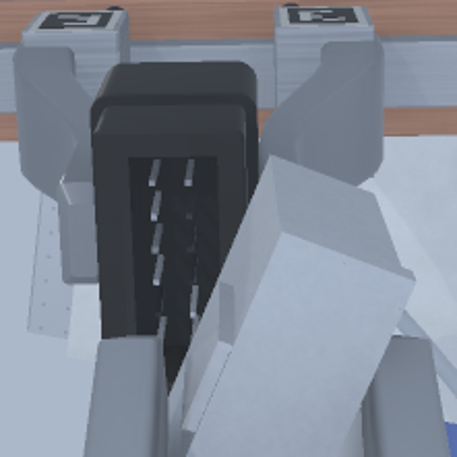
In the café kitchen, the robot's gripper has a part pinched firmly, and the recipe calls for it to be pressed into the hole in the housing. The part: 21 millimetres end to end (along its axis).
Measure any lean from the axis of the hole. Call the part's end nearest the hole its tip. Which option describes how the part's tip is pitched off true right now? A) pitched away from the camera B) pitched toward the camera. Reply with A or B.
A
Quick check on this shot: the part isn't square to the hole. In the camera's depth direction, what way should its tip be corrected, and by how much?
Toward the camera, 1.5°
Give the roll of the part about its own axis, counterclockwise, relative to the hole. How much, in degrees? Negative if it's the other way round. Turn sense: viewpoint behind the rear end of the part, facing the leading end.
-22.8
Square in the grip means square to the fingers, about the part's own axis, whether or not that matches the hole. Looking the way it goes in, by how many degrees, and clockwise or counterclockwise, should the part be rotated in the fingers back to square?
It should be rotated 22.8° counterclockwise back to square.
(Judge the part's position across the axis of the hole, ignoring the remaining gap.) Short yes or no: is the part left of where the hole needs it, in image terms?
No
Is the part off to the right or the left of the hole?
It's off to the right.
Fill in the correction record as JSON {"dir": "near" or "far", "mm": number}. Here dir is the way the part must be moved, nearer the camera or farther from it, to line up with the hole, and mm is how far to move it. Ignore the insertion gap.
{"dir": "far", "mm": 7}
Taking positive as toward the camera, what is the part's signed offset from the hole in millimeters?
+7 mm
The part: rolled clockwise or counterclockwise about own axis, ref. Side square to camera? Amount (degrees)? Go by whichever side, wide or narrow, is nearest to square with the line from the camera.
Clockwise, 26.6°
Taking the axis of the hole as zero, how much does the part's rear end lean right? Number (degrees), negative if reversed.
+1.4
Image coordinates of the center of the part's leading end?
(268, 298)
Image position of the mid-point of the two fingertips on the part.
(263, 372)
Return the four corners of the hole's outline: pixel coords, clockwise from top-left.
(119, 157), (217, 156), (223, 381), (129, 382)
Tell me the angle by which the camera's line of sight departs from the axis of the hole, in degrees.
26.5°
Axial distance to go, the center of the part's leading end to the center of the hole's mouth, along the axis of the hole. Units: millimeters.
18 mm
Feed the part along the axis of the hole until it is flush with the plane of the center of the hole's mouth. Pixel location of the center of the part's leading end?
(266, 223)
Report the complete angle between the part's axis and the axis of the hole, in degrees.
2.1°
